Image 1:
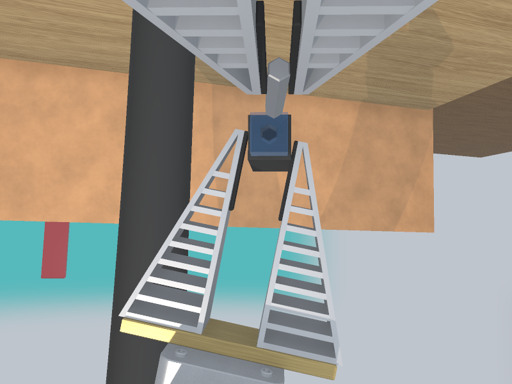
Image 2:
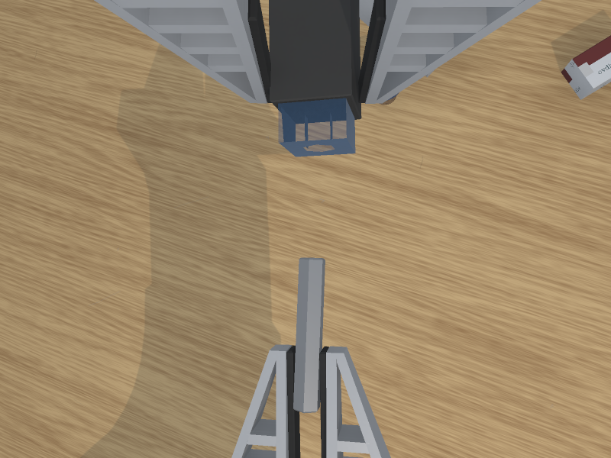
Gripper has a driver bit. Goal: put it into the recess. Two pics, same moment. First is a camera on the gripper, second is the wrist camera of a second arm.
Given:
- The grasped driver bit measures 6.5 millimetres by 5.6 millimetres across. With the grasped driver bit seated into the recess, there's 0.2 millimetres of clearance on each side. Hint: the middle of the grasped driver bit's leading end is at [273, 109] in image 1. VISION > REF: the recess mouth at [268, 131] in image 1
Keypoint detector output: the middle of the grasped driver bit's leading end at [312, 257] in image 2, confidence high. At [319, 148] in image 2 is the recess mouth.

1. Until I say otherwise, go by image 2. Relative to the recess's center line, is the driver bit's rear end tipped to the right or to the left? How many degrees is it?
2.9° left

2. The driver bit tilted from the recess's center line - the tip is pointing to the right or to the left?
Right

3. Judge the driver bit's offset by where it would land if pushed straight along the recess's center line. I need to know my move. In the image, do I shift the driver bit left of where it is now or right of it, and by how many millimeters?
Right of it, 2 mm

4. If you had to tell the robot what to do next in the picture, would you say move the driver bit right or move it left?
I'd say move it right.

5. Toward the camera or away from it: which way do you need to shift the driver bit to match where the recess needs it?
Toward

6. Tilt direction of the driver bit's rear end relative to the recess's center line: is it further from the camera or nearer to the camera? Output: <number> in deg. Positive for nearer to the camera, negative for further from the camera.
-0.5
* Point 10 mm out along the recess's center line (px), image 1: [268, 125]
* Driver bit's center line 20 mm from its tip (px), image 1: [276, 89]
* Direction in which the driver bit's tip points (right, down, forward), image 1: [0.00, 0.09, 1.00]
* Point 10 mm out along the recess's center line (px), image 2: [319, 190]
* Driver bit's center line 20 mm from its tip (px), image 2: [309, 344]
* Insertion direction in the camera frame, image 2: [-0.01, -1.00, 0.06]
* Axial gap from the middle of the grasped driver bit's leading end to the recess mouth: 25 mm
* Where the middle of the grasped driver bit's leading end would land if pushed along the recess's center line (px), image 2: [310, 150]
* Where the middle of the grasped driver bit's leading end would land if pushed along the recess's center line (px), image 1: [274, 128]
